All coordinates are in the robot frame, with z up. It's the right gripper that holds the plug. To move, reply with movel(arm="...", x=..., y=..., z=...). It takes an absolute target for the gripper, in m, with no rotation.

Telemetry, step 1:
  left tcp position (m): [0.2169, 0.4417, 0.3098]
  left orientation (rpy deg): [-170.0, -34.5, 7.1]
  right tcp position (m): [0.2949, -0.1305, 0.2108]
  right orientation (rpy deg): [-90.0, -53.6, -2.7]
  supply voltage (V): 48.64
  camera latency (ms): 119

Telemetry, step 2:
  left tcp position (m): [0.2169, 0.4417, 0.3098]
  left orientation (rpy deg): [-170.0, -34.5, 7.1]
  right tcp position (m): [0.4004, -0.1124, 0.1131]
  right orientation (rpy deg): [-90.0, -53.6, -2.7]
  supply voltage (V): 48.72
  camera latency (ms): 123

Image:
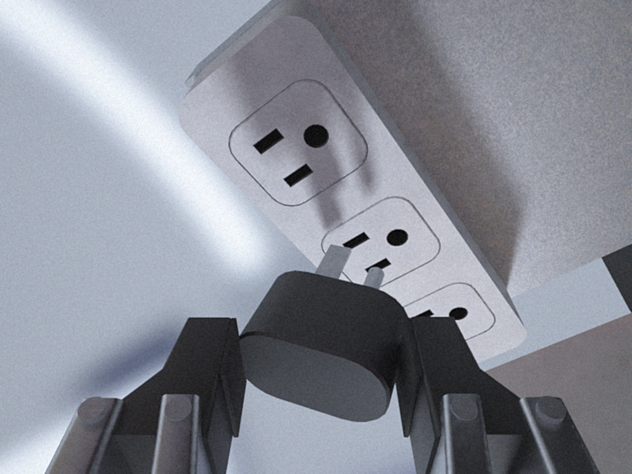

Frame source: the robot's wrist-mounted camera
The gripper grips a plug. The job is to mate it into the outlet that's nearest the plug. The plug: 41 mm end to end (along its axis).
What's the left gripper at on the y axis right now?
0.4417
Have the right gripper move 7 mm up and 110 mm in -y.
movel(arm="right", x=0.4004, y=-0.2224, z=0.1201)
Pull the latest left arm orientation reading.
[-170.0, -34.5, 7.1]
